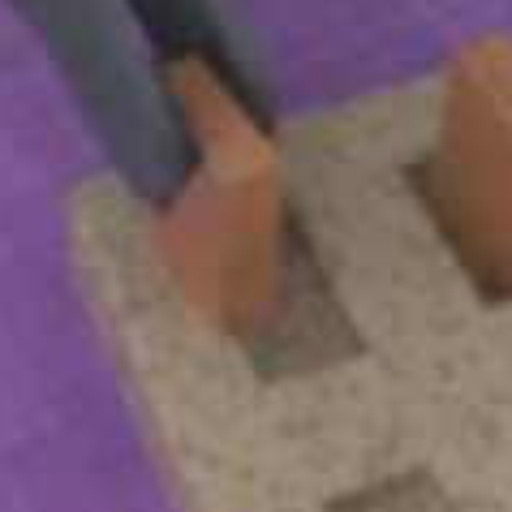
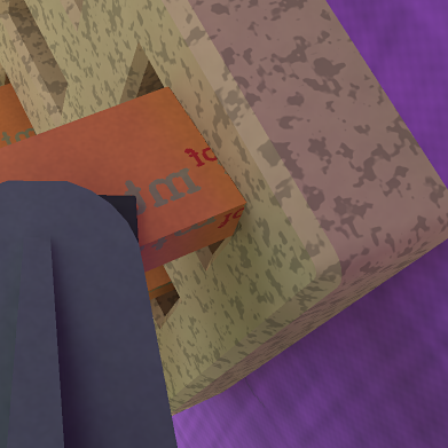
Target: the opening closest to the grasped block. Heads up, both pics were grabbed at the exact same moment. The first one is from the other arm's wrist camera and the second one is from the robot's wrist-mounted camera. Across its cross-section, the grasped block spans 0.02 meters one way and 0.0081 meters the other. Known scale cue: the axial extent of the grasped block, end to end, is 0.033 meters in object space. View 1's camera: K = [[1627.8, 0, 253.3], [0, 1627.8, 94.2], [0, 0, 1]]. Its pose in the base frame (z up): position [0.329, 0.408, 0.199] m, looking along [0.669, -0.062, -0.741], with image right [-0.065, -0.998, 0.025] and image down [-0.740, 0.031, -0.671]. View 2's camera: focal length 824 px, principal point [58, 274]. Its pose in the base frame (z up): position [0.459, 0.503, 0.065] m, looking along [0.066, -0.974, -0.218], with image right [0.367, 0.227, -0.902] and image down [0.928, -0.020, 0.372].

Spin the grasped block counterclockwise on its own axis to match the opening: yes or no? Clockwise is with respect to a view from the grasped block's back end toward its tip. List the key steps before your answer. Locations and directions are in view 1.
Across its tip, its midline runs from [182, 289] to [233, 264]
Matched to the opening, that would run from [180, 285] to [235, 267]
So it's rolled about 9° counterclockwise
Final answer: no
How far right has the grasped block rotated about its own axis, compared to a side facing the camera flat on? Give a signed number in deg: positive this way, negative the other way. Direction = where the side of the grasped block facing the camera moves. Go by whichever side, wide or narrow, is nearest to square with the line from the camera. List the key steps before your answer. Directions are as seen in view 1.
Across its tip, its midline runs from [182, 289] to [233, 264]
Square to the camera, that would run from [178, 276] to [238, 276]
So it's rolled about 31° right
Final answer: 31
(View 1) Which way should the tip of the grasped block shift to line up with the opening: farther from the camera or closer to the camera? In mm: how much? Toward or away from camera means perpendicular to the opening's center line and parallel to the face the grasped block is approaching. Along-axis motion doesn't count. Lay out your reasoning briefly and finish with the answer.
View 1: tip at [208, 276], opening at [277, 282]
View 2: tip at [201, 159], opening at [173, 160]
Let g be the gap along the axis, d the offset away from view 1's camera, and s the offset to the right in view 1
s ≈ -9.4 mm
In view 1 it looks 0.2 mm out along the axis: 0.58 g + 0.81 d + 0.03 s = 0.2
In view 2 it looks -3.5 mm out along the axis: 0.92 g + 0.03 d + 0.39 s = -3.5
Solving: g = 0.2 mm, d = 0.5 mm
Final answer: closer, 0.5 mm
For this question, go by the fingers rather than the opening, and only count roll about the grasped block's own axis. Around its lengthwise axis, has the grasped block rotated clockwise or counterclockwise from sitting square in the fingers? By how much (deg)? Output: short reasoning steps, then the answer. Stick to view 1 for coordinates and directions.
Across its tip, its midline runs from [182, 289] to [233, 264]
Square in the fingers, that would run from [182, 289] to [233, 264]
So it's rolled about 0°
Final answer: 0 degrees
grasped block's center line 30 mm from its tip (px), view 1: [209, 132]
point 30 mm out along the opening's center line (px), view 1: [286, 138]
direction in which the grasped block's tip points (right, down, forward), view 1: [-0.03, 0.67, 0.74]
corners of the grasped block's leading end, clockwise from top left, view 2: [169, 85], [248, 201], [233, 234], [161, 123]
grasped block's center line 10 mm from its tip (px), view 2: [134, 186]
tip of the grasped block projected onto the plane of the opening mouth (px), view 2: [202, 159]
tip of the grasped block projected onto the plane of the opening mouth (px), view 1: [208, 277]
